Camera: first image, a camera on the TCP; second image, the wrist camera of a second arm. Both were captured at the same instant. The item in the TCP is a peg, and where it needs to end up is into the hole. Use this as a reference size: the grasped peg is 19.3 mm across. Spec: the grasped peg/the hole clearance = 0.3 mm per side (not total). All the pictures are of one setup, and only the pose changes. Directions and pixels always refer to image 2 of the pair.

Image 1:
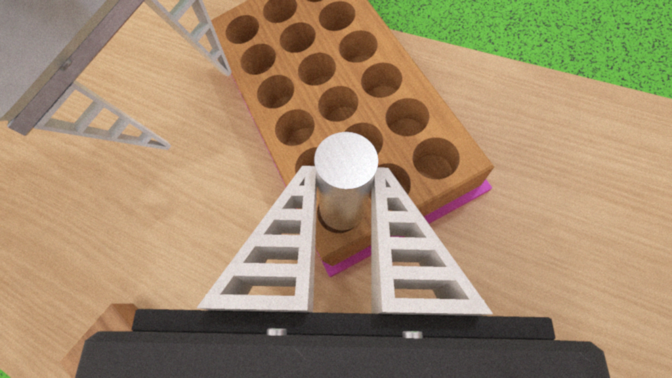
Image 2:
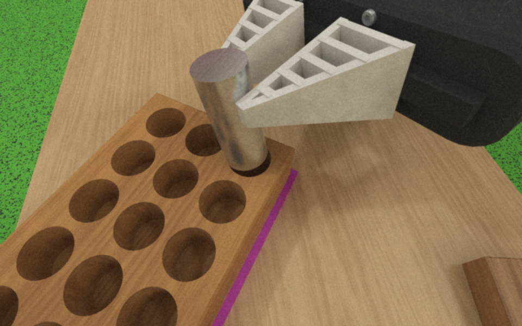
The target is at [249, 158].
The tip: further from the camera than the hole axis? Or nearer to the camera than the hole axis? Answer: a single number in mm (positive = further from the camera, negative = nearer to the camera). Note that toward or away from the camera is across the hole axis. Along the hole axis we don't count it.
1
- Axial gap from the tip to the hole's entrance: 2 mm

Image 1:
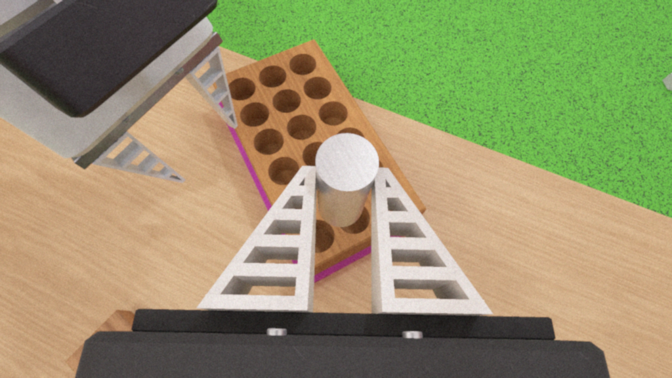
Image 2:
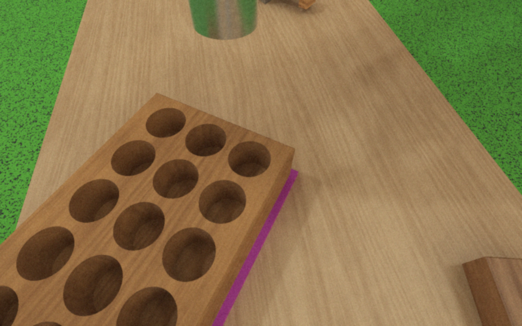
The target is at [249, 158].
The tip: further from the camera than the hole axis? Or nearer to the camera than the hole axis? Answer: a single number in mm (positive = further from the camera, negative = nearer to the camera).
11
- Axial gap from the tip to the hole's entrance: 58 mm

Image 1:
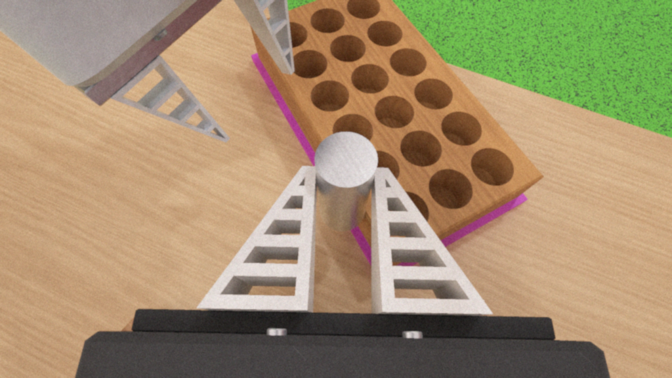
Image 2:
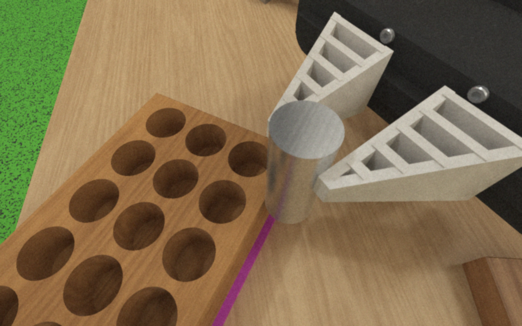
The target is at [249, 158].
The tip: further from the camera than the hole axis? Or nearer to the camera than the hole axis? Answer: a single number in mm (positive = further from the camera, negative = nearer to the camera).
-22
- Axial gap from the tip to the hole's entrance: 4 mm

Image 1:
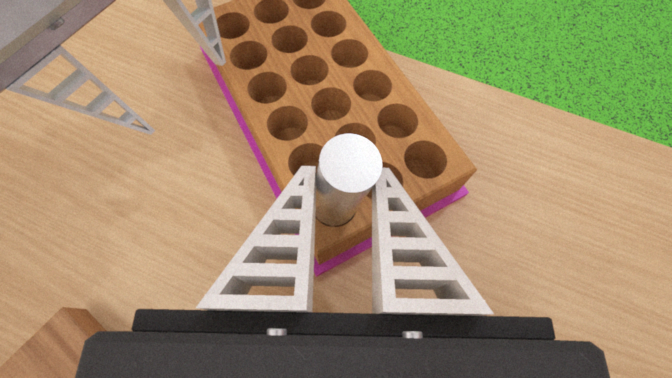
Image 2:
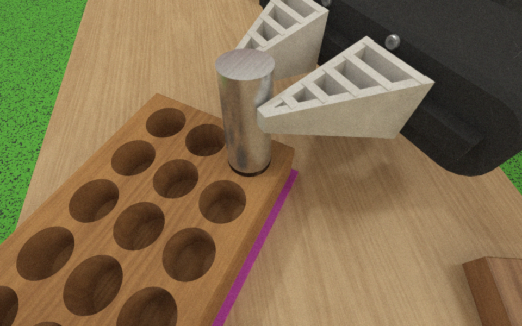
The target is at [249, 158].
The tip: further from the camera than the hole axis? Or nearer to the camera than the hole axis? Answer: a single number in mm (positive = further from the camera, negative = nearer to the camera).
0
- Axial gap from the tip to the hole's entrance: 2 mm

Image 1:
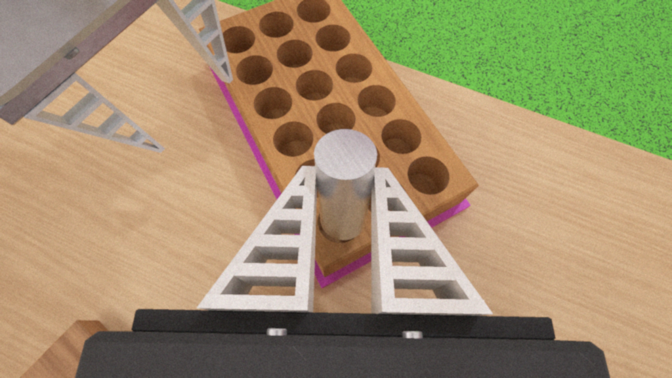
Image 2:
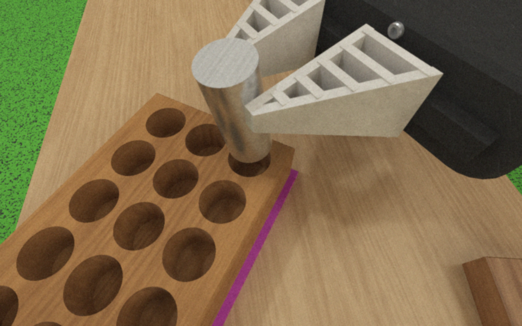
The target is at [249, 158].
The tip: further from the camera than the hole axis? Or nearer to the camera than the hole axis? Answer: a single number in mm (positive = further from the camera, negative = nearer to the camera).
2
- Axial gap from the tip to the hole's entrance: 9 mm
